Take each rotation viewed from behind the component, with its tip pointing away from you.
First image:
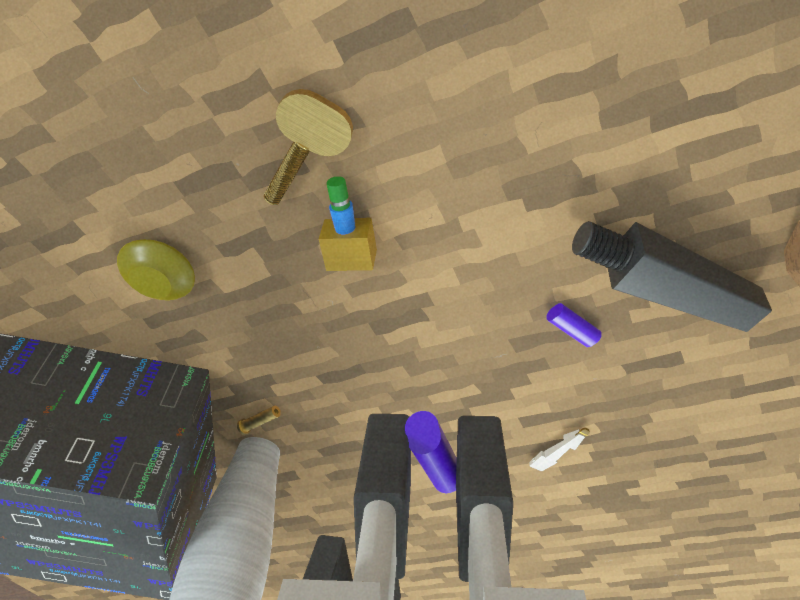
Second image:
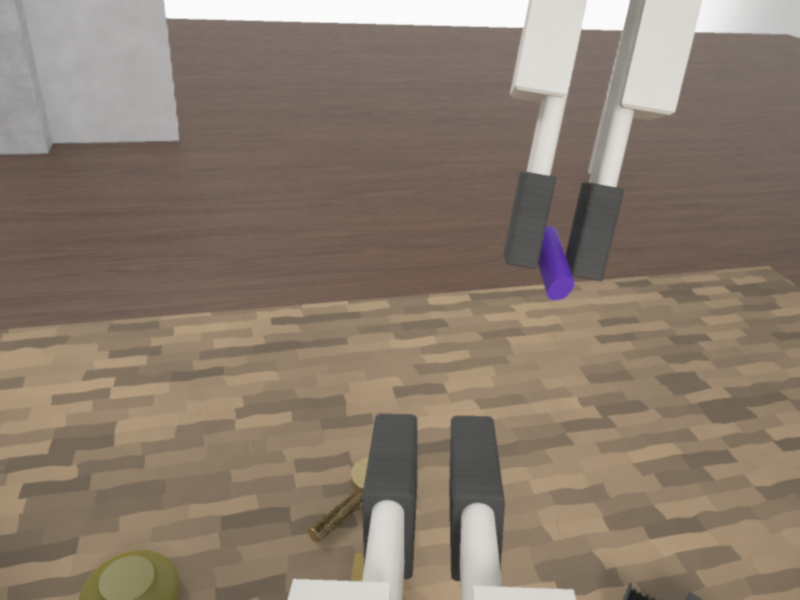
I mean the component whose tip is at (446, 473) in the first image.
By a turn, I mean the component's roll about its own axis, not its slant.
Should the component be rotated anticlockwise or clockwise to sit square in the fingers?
Clockwise
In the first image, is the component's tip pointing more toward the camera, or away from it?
Away
